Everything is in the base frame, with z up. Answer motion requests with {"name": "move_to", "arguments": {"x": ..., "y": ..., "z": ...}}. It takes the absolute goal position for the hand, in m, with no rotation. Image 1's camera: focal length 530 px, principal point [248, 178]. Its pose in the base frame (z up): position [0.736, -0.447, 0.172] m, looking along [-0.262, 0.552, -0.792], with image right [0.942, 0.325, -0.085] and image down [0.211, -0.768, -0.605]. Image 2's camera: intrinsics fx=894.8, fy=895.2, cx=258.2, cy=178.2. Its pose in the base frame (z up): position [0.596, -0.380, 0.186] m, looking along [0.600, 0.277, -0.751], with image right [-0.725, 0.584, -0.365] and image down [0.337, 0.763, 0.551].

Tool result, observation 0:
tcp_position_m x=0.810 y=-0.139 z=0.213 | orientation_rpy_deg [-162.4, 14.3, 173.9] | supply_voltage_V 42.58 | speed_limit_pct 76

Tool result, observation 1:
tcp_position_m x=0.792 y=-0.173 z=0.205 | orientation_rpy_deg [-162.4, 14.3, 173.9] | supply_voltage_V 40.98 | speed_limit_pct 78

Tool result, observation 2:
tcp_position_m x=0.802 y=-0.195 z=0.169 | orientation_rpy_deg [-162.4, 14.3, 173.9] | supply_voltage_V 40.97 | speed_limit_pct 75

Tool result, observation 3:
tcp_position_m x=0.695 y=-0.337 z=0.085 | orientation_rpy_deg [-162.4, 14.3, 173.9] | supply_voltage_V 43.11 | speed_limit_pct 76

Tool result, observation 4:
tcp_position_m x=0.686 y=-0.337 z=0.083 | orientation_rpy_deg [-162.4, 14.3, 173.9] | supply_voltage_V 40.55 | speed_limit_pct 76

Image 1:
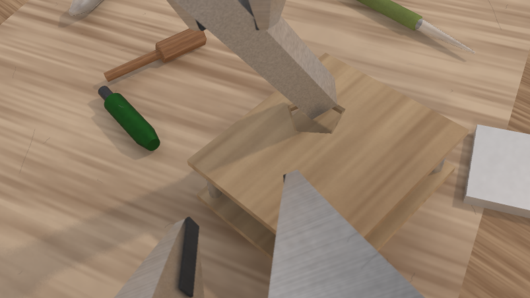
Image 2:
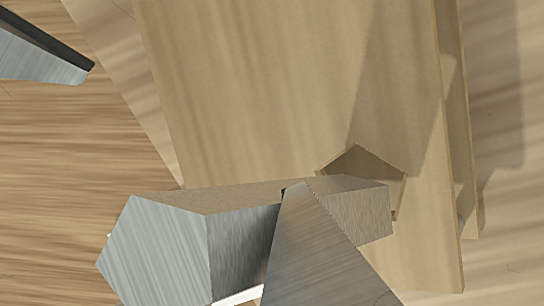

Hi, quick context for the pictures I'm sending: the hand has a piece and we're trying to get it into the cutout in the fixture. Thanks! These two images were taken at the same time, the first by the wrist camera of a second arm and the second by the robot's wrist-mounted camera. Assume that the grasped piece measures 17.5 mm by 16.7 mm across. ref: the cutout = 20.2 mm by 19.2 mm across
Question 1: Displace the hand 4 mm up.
{"name": "move_to", "arguments": {"x": 0.686, "y": -0.337, "z": 0.087}}

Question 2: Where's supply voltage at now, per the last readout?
40.55 V

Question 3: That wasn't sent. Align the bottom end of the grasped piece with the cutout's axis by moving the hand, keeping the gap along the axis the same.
{"name": "move_to", "arguments": {"x": 0.686, "y": -0.339, "z": 0.083}}
